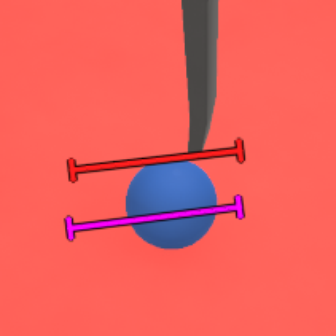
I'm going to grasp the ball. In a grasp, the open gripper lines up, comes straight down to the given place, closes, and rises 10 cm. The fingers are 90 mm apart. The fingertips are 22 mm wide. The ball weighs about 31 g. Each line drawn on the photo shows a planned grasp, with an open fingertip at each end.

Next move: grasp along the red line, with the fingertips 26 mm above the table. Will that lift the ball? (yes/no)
no
